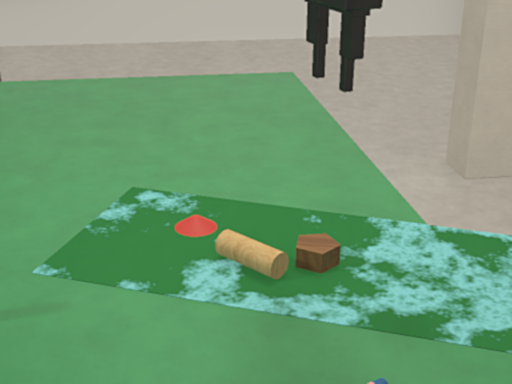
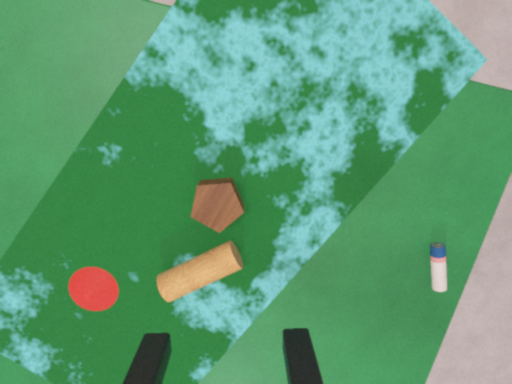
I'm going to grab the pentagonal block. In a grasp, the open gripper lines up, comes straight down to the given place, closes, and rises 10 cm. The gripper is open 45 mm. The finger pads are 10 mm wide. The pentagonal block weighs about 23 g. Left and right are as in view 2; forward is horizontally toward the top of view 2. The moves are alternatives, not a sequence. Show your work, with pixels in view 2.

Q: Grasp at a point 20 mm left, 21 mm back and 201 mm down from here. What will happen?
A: Open fingertips: (194, 223) and (240, 222)
Their height above the table: 6 mm
Way in: clear.
The fingers overlap it by 18 mm from their tips.
They only catch its edge, so the first finger pushes it aside.
Answer: A finger catches its edge, and pushes it aside.

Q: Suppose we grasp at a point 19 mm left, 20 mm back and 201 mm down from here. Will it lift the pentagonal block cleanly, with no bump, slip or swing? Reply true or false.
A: Open fingertips: (195, 223) and (241, 221)
Their height above the table: 5 mm
Way in: clear.
The fingers overlap it by 19 mm from their tips.
They meet a corner or a slope.
That's too steep for friction to hold.
Answer: false

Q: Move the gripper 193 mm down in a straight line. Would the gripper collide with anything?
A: Path of the gripper's tip: (227, 340) to (237, 205)
Height above the table: 207 mm to 14 mm
After 184 mm, a finger hits the pentagonal block at (211, 204).
Answer: Yes.

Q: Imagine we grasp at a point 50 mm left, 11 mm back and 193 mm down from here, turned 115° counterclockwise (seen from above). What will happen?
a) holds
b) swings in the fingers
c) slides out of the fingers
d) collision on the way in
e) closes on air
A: Open fingertips: (173, 196) and (196, 236)
Their height above the table: 13 mm
Way in: clear.
Between the pads: nothing. They close 2 mm to the side of it.
Answer: e

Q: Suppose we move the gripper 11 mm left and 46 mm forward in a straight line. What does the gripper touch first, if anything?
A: Path of the gripper's tip: (227, 340) to (195, 235)
Height above the table: 207 mm to 207 mm
Nothing is in the way.
Answer: Nothing

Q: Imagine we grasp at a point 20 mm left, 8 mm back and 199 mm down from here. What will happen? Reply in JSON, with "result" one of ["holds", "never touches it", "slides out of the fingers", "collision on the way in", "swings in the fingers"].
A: Open fingertips: (194, 212) and (240, 211)
Their height above the table: 7 mm
Way in: a finger hits the pentagonal block at (242, 212).
Answer: {"result": "collision on the way in"}
